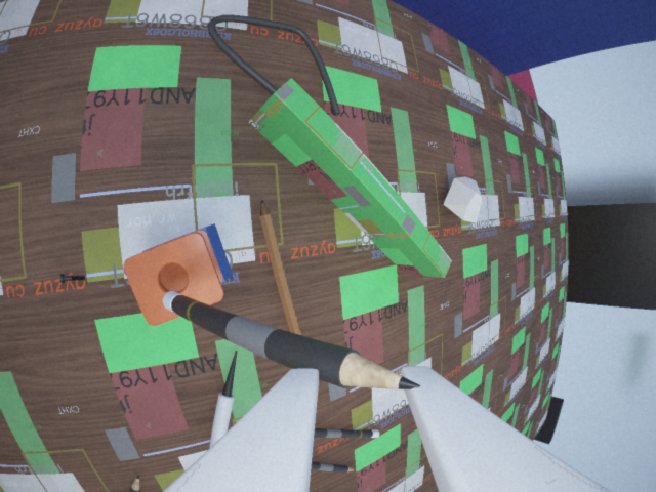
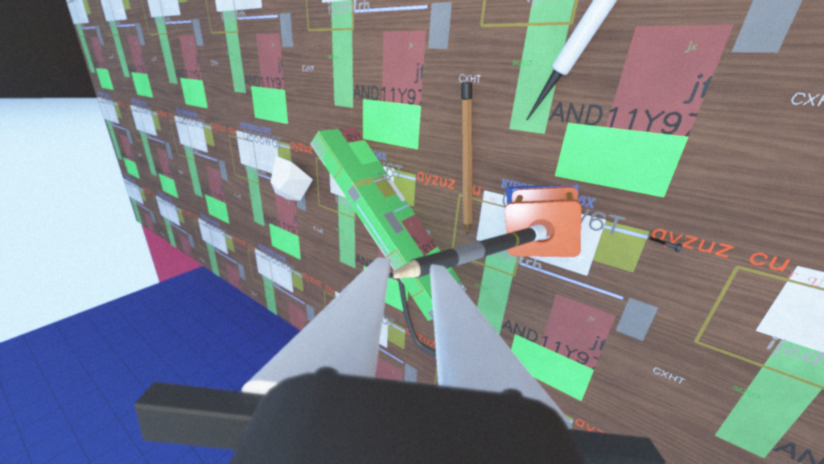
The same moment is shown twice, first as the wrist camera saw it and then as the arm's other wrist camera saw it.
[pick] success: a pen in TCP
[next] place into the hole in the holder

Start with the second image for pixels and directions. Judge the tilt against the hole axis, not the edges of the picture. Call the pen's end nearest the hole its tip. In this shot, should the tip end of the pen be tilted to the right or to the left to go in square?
It should be tilted to the left.
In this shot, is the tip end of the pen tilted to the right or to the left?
It's tilted to the right.
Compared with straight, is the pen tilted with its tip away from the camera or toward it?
It's tilted with its tip away from the camera.
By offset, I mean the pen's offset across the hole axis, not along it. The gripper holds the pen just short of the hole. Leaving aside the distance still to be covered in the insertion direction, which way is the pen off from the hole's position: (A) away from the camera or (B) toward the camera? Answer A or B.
B
